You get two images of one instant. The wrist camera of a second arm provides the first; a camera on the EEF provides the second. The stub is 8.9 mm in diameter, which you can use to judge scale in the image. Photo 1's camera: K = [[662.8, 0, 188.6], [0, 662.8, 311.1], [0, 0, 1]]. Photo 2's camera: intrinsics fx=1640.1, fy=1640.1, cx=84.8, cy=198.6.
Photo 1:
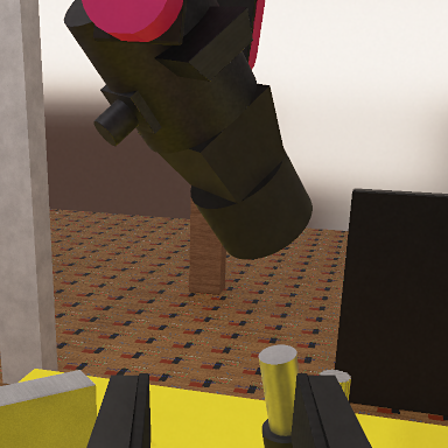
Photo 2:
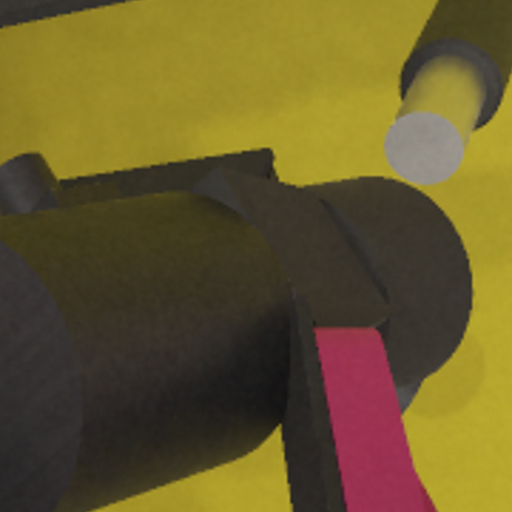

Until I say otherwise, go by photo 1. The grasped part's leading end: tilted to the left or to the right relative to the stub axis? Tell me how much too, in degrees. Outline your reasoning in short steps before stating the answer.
Leading end at [267, 224]
30 mm back along its center line: [199, 110]
If it were straight, that would be at [247, 77]
The difference has a component of 50.5 px to the left
At about 5.33 px/mm, that's 50.5 / 5.33 = 9.5 mm
Its back end leans asin(9.5 / 30) = 18° that way, so its leading end points to the right
So: 18 deg right
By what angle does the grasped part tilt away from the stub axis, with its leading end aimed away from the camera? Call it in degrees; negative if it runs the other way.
+19
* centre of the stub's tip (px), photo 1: [277, 354]
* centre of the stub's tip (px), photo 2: [423, 148]
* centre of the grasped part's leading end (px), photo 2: [378, 281]
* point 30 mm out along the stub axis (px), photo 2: [373, 260]
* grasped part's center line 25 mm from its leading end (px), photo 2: [223, 320]
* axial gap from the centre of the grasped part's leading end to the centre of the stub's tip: 31.7 mm
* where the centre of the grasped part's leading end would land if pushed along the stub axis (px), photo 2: [430, 160]
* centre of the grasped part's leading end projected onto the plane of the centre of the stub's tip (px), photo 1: [284, 352]
